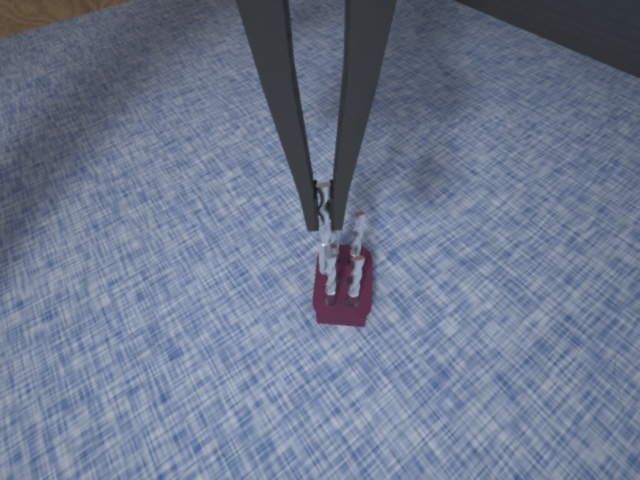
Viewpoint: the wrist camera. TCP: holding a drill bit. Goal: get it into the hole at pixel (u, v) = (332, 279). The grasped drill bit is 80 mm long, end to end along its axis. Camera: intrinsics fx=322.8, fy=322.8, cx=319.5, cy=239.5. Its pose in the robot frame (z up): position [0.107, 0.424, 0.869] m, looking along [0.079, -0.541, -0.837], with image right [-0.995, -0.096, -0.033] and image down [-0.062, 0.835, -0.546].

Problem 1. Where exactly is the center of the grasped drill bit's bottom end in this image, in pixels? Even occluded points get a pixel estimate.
x=324, y=270

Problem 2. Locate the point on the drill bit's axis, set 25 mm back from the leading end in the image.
x=324, y=250

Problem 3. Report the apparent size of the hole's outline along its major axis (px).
13

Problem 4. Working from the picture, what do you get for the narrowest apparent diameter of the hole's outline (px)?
12

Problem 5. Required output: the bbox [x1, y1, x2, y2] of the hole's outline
[325, 274, 338, 285]

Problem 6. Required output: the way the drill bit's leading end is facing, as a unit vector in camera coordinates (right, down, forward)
[0.02, 0.55, 0.84]

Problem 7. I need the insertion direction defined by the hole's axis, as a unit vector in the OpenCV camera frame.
[0.03, 0.55, 0.84]

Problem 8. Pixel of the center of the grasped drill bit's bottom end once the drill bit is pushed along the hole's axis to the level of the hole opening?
x=325, y=287

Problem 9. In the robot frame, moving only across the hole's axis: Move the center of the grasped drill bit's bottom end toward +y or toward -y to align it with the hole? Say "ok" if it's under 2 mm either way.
-y

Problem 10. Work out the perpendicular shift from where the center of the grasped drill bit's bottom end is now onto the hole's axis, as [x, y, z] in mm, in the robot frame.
[-4.2, -6.8, 0.0]

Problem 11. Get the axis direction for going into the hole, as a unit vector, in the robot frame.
[0.00, 0.00, -1.00]

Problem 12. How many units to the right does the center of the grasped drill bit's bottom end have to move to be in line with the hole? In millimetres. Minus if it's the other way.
4.9

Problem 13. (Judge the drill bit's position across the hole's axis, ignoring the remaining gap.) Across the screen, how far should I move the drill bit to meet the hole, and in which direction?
4.9 mm to the right

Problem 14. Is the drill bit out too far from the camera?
No

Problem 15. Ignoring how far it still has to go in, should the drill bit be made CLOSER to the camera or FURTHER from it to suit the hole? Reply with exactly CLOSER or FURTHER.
FURTHER

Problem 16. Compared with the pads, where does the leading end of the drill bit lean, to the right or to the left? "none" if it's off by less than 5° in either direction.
none
